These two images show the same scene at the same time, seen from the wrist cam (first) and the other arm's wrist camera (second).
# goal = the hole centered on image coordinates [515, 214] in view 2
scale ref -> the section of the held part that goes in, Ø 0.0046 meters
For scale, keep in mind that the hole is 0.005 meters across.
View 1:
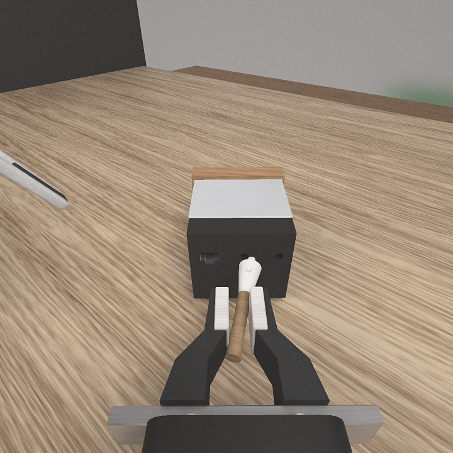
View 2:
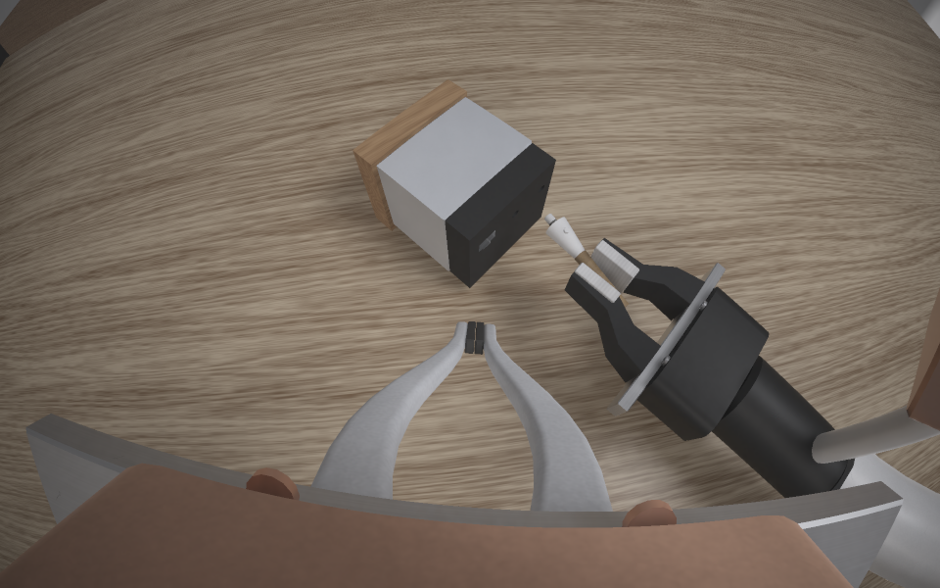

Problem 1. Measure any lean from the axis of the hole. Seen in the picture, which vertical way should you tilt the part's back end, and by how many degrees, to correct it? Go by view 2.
Up, 11.3°

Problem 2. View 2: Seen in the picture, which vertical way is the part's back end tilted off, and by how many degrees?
Down, 11.3°

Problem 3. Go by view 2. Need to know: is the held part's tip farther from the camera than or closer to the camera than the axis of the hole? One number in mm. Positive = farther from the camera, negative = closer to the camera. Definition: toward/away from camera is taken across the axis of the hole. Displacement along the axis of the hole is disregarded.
-11.1

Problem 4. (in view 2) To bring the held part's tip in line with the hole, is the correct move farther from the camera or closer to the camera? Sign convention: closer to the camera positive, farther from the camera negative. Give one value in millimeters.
-11.1

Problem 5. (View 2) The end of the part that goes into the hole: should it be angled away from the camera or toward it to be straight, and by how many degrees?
Toward the camera, 3.2°

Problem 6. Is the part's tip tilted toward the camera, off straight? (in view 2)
No.
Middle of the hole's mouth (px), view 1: (244, 256)
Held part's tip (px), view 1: (251, 259)
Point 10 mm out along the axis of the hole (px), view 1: (245, 267)
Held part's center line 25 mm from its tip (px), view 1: (244, 294)
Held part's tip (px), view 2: (547, 216)
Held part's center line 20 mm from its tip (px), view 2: (573, 246)
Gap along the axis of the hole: 17.1 mm
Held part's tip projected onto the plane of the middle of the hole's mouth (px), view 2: (521, 196)
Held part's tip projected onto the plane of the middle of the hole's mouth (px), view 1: (249, 239)
